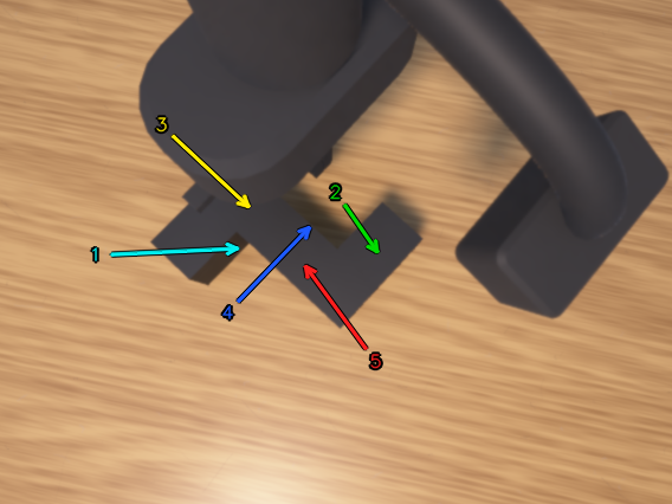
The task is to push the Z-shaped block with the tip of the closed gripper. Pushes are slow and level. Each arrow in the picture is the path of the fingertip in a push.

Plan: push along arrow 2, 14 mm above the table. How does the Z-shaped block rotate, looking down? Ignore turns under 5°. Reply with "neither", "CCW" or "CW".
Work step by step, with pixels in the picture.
The push goes from (345, 205) to (377, 251).
In the picture, it goes mostly down.
The center of mass is at (290, 245).
The push's line passes right of the center of mass.
Pushing down, right of the center of mass, turns it clockwise.
Answer: CW
